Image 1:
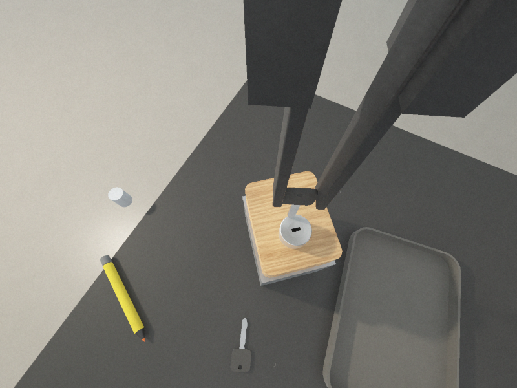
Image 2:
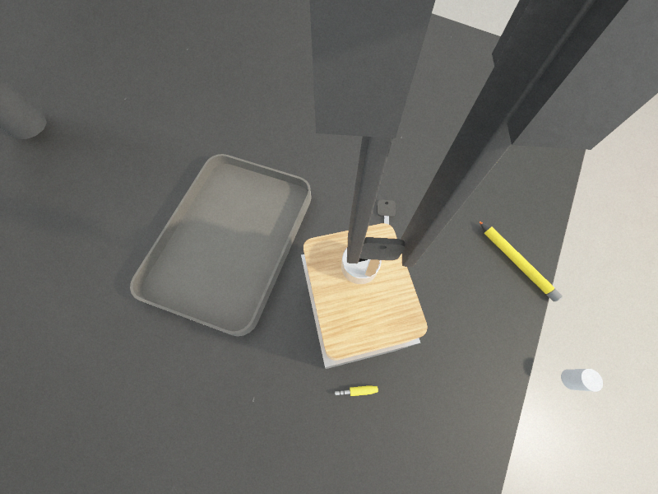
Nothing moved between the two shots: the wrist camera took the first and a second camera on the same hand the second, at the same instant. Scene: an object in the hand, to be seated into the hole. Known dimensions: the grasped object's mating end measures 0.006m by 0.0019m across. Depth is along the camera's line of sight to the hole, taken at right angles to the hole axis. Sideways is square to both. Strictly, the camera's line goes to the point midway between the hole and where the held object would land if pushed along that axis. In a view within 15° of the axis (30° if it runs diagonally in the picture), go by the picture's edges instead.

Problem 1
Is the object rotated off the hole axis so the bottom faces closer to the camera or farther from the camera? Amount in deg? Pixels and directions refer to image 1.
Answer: 0.0°
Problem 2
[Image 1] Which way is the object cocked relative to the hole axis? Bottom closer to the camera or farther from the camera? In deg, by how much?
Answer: 0.0°
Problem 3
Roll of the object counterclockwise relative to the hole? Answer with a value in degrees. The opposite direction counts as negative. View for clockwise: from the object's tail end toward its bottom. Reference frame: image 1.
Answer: -16.7
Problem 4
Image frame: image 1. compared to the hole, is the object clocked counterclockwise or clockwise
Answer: clockwise
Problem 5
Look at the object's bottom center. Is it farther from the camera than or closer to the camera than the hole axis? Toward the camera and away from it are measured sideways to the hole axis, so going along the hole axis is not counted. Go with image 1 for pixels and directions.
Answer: farther
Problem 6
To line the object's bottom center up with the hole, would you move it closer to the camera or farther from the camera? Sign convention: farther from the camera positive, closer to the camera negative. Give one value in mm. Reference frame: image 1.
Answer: -6.9
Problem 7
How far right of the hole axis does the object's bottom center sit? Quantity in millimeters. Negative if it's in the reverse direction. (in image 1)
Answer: -8.4
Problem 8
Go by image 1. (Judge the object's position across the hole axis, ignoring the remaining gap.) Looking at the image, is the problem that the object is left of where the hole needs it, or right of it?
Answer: It's left of it.
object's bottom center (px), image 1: (290, 216)
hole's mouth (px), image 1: (296, 229)
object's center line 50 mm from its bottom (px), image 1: (301, 190)
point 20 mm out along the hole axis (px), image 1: (300, 222)
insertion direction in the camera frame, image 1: [-0.02, 0.38, 0.92]
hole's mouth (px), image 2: (361, 259)
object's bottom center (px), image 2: (369, 274)
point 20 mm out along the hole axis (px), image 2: (365, 246)
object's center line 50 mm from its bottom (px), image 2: (383, 241)
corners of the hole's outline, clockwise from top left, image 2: (356, 258), (366, 256), (367, 260), (357, 262)
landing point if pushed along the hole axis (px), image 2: (369, 275)
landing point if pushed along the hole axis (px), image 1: (290, 216)
